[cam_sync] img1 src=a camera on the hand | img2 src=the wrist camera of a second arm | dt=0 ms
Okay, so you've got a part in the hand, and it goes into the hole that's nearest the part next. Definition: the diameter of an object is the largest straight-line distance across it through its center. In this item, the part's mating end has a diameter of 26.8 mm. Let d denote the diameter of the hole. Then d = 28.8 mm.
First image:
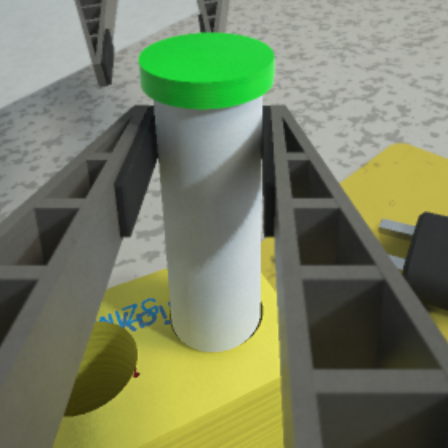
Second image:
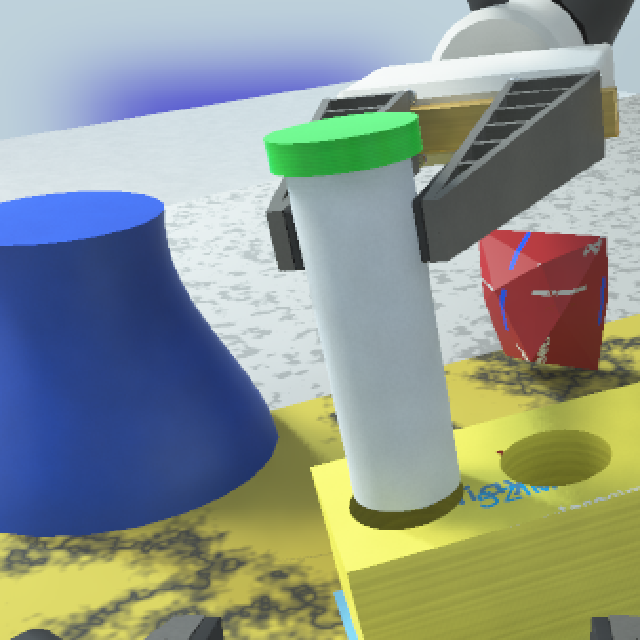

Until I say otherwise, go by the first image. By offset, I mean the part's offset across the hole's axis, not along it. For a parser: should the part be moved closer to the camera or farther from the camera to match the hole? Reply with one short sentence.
It should be moved farther from the camera.

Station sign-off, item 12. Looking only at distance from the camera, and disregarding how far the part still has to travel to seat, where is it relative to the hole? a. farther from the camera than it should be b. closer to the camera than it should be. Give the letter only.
b

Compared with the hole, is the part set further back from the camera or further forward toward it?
Further forward

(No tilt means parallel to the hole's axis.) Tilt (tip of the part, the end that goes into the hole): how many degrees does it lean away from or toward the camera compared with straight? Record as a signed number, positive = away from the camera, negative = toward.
3°

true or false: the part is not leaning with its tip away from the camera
false
